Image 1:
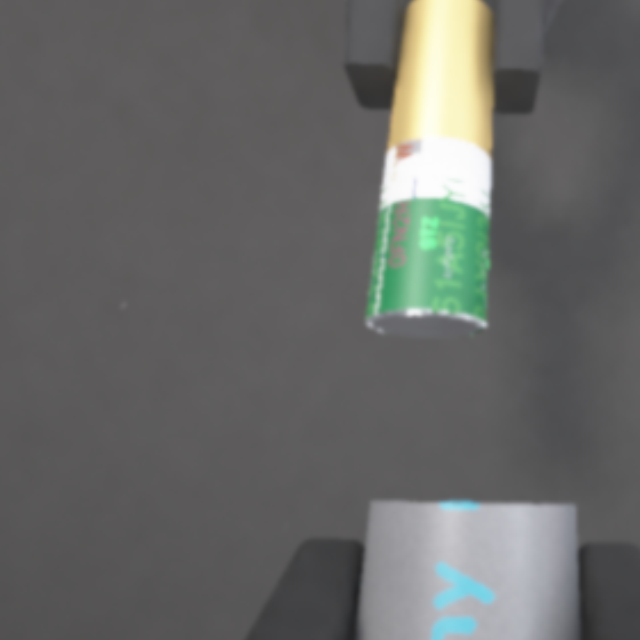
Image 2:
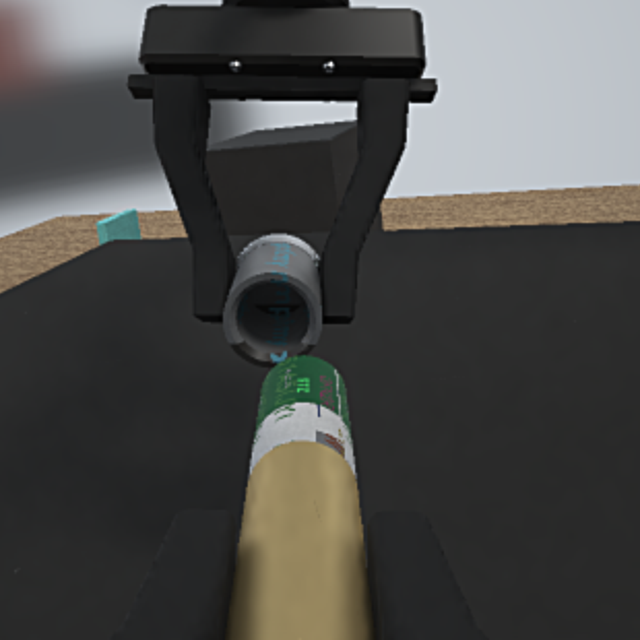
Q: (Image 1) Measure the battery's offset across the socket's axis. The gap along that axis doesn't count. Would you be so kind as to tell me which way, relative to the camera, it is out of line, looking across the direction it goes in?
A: Away from the camera
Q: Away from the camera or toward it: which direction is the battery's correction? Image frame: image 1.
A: Toward the camera.
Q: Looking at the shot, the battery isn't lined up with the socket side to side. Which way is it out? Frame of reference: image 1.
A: Left
